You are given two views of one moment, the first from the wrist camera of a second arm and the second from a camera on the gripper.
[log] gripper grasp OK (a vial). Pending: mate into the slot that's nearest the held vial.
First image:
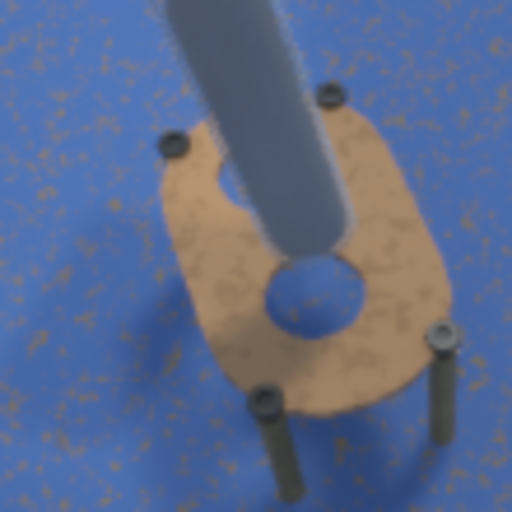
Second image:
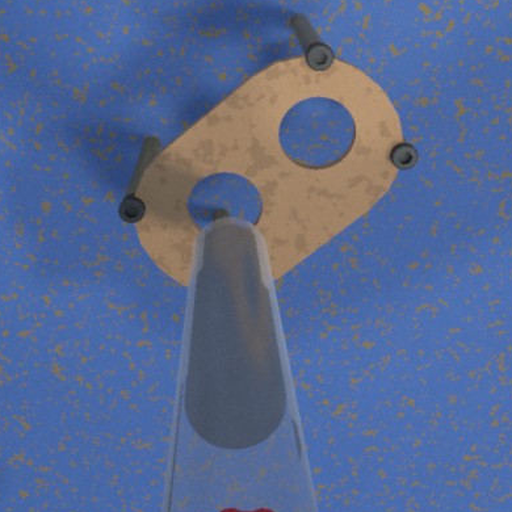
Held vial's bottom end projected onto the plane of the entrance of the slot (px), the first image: x=320, y=289
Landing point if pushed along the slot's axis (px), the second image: x=229, y=209
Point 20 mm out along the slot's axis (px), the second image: x=224, y=257
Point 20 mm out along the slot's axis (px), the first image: x=302, y=225
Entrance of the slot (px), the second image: x=224, y=207
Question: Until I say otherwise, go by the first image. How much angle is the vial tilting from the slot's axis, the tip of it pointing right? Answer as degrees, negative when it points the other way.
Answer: 8
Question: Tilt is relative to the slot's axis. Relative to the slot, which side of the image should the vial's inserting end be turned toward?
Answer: Left
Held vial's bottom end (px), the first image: x=310, y=231
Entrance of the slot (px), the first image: x=314, y=293
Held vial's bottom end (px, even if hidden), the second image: x=229, y=251
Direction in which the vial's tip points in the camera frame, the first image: [0.17, 0.59, 0.79]
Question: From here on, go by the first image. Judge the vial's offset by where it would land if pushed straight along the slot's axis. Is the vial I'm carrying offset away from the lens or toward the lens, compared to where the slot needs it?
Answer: It's offset away from the lens.
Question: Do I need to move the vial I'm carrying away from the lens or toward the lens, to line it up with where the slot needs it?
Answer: I need to move it toward the lens.
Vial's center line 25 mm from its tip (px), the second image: x=232, y=314
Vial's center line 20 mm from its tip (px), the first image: x=274, y=143
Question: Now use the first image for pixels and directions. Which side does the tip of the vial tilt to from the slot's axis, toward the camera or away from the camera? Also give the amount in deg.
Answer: Toward, 5 deg
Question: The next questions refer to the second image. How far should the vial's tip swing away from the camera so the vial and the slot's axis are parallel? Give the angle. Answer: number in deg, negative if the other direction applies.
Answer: -10
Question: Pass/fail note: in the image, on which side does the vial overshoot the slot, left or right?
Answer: Right
